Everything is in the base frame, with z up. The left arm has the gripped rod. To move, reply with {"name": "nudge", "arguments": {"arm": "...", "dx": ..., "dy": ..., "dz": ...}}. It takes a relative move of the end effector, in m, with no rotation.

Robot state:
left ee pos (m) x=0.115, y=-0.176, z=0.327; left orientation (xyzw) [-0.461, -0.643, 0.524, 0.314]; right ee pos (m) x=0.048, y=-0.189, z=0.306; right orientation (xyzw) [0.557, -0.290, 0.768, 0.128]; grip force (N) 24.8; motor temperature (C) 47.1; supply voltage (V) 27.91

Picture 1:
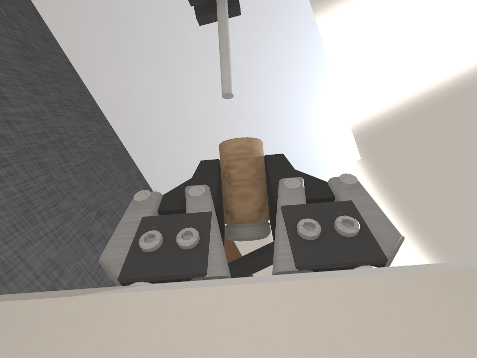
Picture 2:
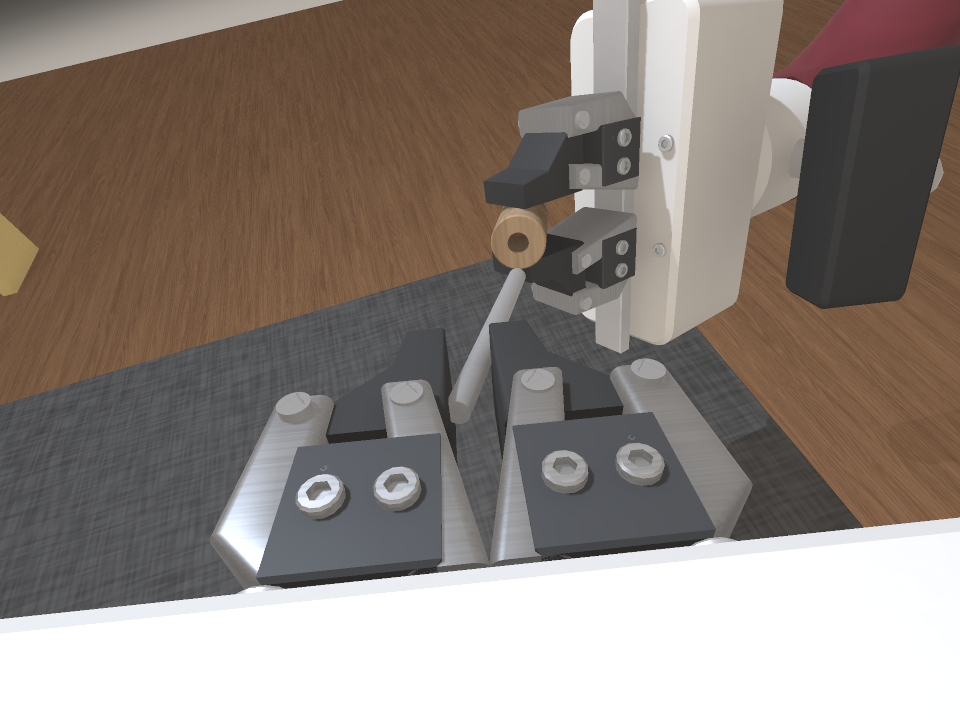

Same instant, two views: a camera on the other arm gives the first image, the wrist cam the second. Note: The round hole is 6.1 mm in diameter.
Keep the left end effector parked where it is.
{"name": "nudge", "arguments": {"arm": "left", "dx": 0.000, "dy": 0.000, "dz": 0.000}}
